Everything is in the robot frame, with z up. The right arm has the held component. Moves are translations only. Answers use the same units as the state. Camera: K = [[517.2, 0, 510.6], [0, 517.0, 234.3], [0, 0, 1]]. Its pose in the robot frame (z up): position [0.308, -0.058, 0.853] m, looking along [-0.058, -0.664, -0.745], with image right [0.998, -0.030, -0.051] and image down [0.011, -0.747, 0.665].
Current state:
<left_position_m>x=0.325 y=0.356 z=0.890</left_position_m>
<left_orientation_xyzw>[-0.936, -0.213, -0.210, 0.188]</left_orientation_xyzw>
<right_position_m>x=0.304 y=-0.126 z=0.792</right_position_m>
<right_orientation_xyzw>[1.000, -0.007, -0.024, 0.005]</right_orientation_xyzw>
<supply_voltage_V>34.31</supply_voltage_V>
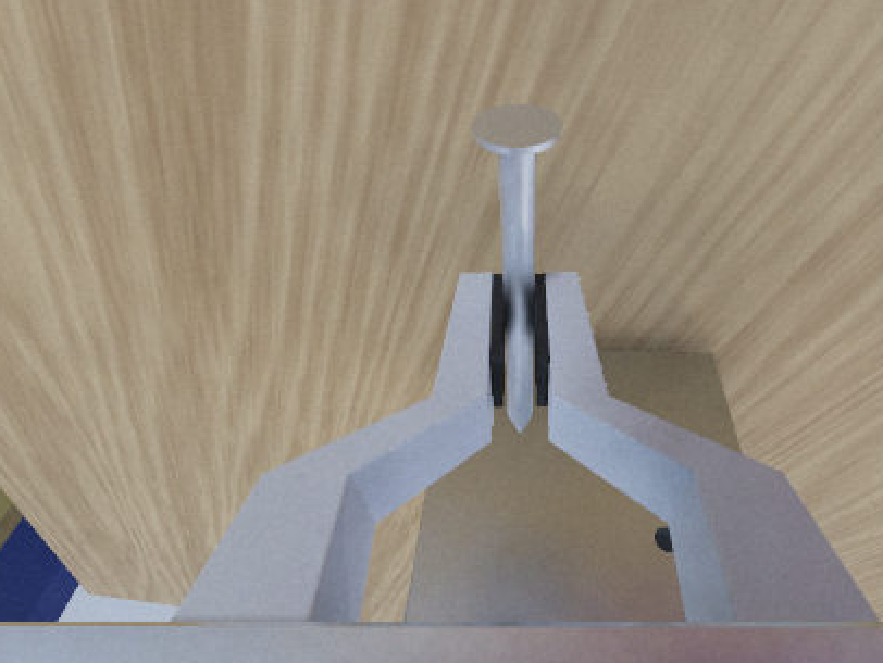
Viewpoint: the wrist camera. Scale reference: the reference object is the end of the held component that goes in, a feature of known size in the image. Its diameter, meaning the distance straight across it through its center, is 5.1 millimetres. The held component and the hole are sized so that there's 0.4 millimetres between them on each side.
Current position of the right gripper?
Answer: x=0.304 y=-0.126 z=0.792
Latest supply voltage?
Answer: 34.31 V
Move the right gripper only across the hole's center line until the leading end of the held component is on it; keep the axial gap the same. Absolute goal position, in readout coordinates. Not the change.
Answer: x=0.341 y=-0.126 z=0.800
